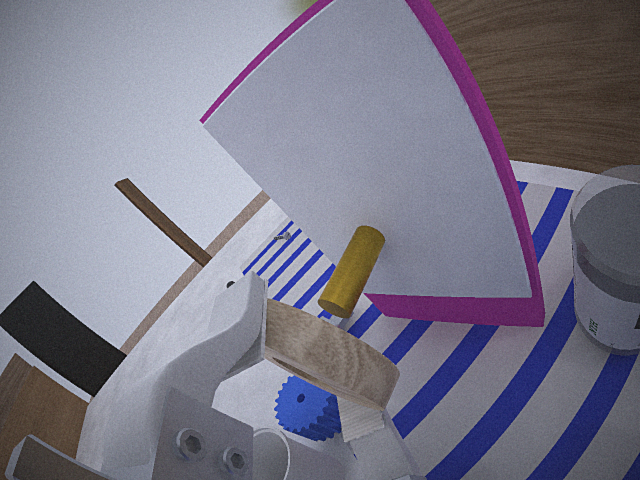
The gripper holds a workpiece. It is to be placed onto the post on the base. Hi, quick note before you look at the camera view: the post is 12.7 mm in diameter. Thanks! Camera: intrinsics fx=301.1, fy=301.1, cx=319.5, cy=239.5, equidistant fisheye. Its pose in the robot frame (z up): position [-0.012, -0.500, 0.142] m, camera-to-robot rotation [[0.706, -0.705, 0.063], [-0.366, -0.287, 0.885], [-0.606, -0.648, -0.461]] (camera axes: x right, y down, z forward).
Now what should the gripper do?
It's lined up and straight, so guide it straight on.

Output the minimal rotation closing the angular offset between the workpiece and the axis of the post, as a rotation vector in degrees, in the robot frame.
[0, 0, 0]

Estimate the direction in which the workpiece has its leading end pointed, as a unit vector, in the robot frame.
[0.88, 0.47, 0.00]

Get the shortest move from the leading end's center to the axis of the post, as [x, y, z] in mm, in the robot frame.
[0.8, -1.5, 3.3]

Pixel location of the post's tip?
[333, 309]

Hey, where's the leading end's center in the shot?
[320, 342]

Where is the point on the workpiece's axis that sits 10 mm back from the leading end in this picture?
[307, 367]

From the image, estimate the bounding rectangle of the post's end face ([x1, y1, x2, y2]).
[317, 299, 350, 318]

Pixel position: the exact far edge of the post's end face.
[331, 314]

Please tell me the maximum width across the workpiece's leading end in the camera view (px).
170

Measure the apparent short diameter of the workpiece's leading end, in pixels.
34

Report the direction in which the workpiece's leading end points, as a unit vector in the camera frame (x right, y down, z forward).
[0.45, -0.76, 0.47]

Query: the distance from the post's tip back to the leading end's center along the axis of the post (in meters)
0.0120

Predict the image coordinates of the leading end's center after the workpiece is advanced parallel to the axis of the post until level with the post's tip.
[335, 313]

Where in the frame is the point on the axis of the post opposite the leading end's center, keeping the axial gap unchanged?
[318, 339]

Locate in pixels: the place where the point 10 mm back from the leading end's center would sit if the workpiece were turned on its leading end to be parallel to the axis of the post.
[307, 367]
